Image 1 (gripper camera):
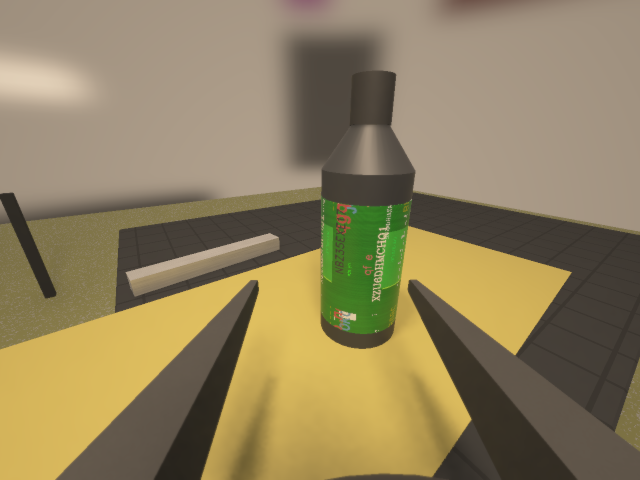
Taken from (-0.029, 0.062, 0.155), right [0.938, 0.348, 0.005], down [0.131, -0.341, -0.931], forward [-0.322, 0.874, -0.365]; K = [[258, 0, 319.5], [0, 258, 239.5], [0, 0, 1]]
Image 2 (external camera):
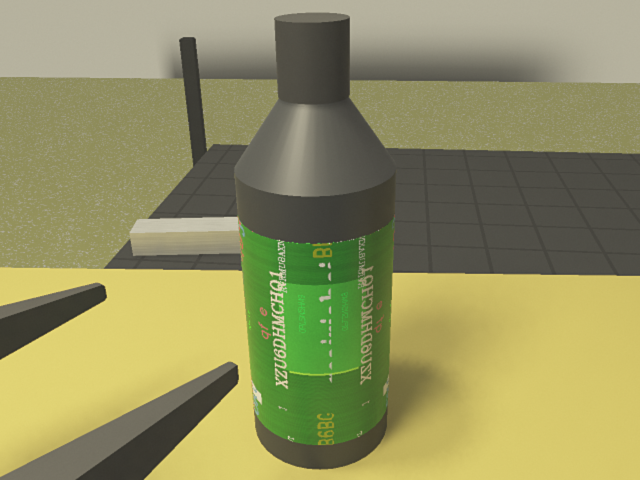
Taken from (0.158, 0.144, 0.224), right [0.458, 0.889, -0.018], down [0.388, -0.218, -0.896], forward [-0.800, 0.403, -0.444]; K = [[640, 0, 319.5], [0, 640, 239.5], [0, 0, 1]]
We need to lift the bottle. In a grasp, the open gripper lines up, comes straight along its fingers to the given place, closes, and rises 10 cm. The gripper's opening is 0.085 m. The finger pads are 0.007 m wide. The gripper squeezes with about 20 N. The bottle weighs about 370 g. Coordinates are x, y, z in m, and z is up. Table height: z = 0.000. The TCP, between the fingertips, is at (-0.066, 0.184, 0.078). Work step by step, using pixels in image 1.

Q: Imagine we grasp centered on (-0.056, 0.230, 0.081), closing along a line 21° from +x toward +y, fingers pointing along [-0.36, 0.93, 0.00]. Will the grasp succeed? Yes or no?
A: Open fingertips: (305, 250) and (426, 250)
Their height above the table: 0.081 m
Way in: clear.
The fingers overlap it by 0.008 m from their tips.
They meet a corner or a slope.
That's too steep for friction to hold.
Answer: No
